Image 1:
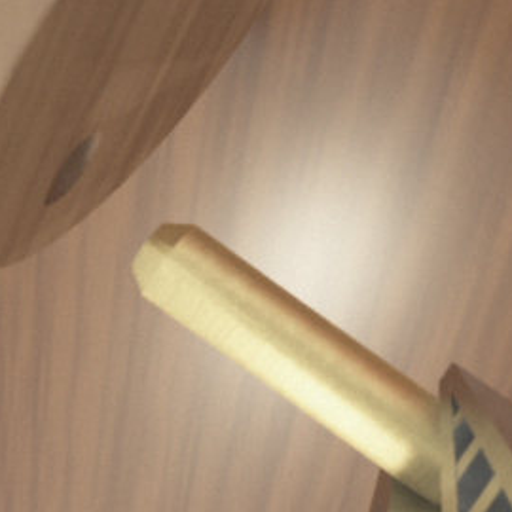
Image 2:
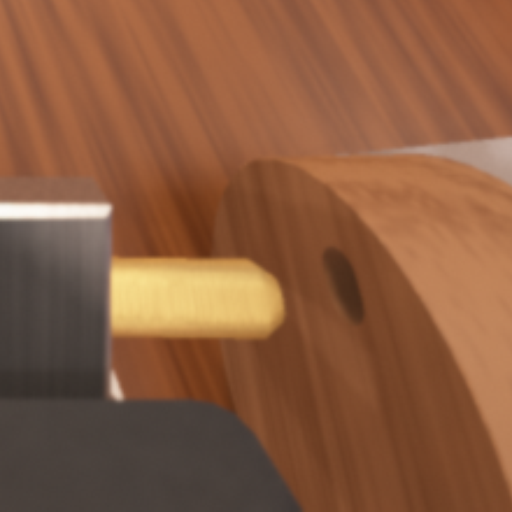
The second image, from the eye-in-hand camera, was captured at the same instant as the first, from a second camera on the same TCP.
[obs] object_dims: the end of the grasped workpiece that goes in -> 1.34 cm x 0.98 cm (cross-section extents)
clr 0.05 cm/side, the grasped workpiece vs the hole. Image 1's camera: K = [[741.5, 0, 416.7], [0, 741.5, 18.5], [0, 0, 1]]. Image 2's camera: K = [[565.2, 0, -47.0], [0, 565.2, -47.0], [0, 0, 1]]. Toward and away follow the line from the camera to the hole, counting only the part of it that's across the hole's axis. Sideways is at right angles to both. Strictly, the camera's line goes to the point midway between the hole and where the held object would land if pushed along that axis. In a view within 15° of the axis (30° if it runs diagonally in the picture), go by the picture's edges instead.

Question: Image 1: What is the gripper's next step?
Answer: Tilt the grasped workpiece's rear end 2 deg toward the top of the picture, pivoting on its leading end. Move the grasped workpiece 0.3 cm toward the top of the picture and 0.5 cm away from the viewer. Then guide it straight in.
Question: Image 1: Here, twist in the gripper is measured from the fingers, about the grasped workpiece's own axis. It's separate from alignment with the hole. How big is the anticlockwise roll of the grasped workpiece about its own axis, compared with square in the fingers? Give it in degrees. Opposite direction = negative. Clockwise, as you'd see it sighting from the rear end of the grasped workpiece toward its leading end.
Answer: 24
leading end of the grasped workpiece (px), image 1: [147, 243]
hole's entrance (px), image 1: [73, 168]
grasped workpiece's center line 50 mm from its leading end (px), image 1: [416, 437]
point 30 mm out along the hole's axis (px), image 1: [231, 272]
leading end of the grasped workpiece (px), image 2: [274, 298]
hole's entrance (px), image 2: [342, 285]
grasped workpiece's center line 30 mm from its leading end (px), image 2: [123, 296]
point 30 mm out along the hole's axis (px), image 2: [198, 289]
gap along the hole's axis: 1.7 cm
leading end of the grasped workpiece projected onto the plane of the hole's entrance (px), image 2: [360, 296]
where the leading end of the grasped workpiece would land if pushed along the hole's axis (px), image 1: [53, 181]
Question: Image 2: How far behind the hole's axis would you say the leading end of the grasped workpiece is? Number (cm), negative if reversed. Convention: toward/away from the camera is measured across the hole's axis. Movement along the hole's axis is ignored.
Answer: -0.5
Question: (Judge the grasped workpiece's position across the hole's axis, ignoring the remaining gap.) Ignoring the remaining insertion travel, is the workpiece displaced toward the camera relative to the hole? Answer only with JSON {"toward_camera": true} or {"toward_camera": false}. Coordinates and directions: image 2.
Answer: {"toward_camera": true}
